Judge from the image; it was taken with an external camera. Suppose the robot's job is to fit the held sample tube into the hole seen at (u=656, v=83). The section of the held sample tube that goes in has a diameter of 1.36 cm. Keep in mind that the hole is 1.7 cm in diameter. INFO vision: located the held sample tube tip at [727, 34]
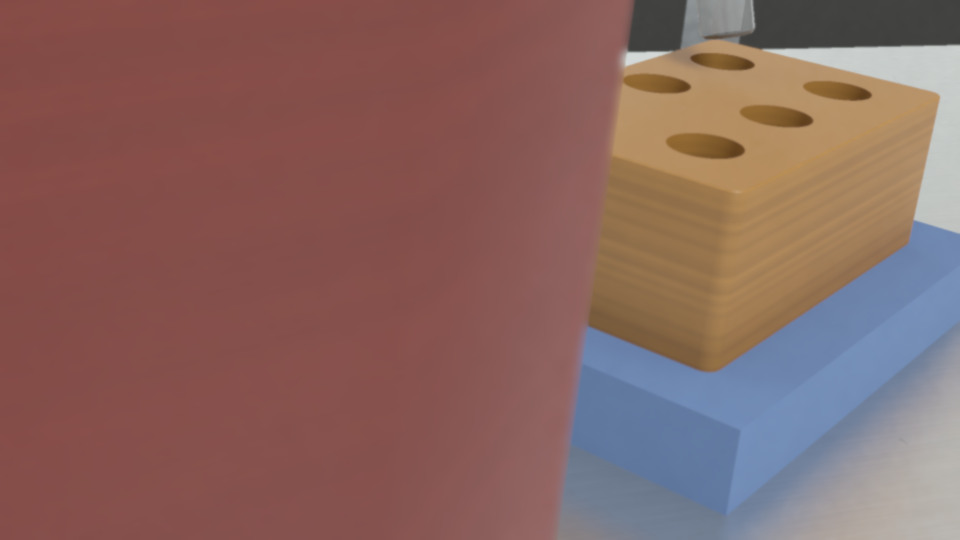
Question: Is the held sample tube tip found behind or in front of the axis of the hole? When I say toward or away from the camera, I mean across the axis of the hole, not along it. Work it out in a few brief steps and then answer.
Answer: Tip at [727, 34], hole at [656, 83]
Gap along the axis ≈ 9.6 mm
Pushed straight in, it lands at [722, 71]
Its miss has a component of 19.1 px away from the viewer
Scale that way ≈ 1.05 px/mm
Offset = 19.1 / 1.05 = 18.2 mm
Answer: Behind
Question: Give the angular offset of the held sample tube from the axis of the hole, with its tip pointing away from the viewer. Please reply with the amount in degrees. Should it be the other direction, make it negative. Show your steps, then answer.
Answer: If it were straight, the held sample tube would be seen about 77° from end-on
It's seen about 83° from end-on
Its rear end leans 83 - 77 = 6° away from the viewer, so its tip points toward the viewer
Answer: -6
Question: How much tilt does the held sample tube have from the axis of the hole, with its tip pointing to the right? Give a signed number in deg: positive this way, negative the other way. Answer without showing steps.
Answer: 14
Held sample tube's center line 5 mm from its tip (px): [725, 15]
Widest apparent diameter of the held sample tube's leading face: 49 px
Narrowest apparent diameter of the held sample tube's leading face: 6 px
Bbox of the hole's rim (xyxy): [622, 73, 690, 93]
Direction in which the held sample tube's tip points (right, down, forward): [0.14, 0.95, 0.27]
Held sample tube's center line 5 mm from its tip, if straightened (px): [730, 15]
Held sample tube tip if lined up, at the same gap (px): [661, 44]
